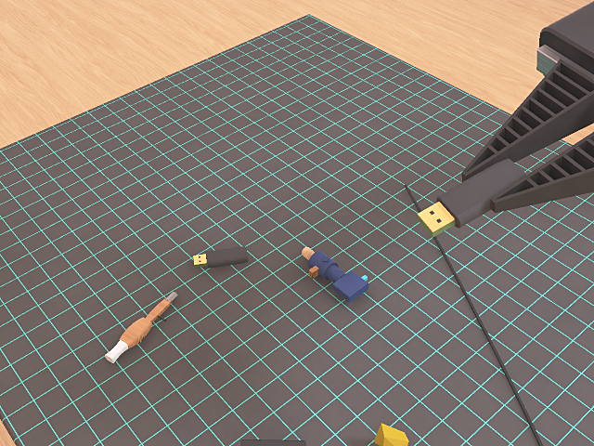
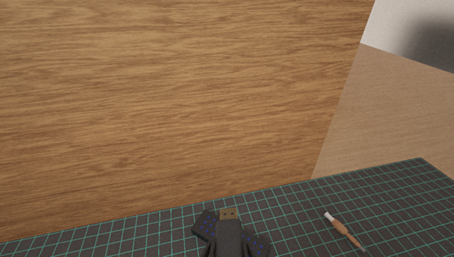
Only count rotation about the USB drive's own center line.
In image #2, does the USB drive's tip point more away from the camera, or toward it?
away
